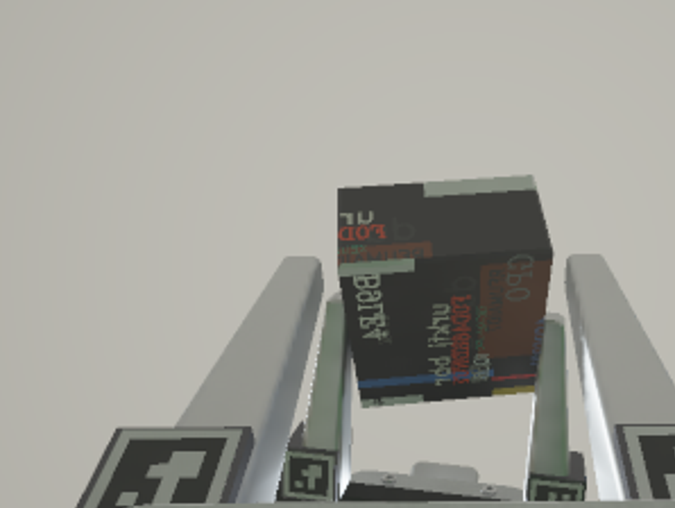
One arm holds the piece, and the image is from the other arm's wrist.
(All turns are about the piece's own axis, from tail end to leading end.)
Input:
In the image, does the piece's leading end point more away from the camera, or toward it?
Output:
toward

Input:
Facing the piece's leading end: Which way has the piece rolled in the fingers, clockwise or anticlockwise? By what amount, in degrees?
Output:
13.2° anticlockwise

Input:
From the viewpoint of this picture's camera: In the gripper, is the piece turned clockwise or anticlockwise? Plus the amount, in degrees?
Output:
13.2° anticlockwise

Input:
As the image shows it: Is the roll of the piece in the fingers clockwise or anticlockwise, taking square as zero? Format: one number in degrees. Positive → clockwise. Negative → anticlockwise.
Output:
-13.2
